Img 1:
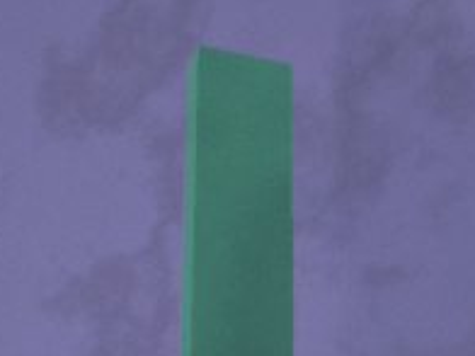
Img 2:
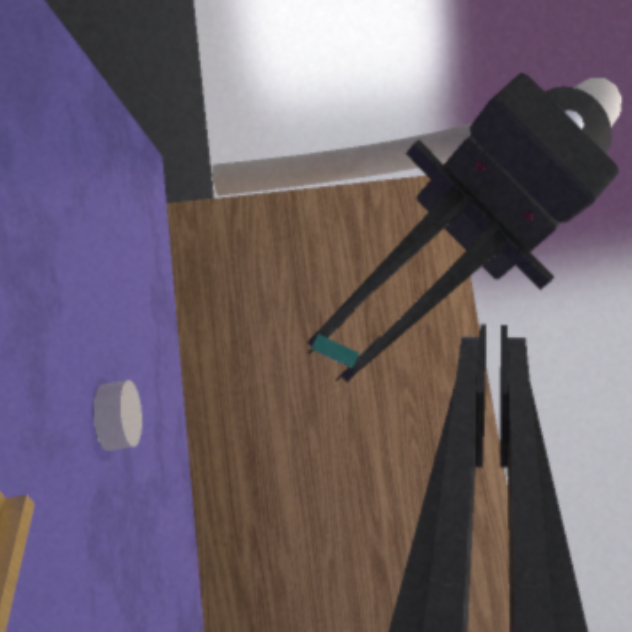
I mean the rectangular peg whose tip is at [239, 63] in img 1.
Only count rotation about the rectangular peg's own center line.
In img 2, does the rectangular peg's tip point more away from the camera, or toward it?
toward
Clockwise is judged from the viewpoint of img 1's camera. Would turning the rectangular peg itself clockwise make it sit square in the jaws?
no
